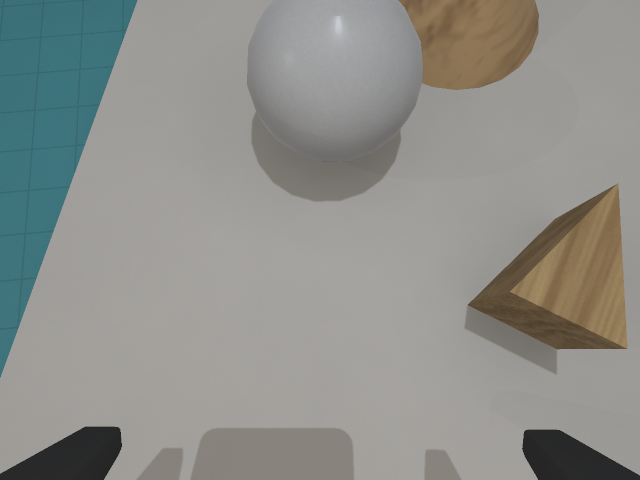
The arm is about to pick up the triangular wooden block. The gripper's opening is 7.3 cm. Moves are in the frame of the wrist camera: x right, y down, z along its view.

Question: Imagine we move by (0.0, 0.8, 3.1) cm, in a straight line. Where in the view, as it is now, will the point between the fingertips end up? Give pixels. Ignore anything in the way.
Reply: (321, 414)

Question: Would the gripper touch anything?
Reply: No.

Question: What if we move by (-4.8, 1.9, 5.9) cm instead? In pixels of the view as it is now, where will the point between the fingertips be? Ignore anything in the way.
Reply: (169, 412)

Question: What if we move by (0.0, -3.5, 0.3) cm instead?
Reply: (321, 246)

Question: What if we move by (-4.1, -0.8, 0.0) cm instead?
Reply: (96, 393)

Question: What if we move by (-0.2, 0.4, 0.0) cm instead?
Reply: (312, 461)

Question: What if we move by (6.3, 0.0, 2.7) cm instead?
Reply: (580, 388)

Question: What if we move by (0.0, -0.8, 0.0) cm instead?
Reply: (321, 394)
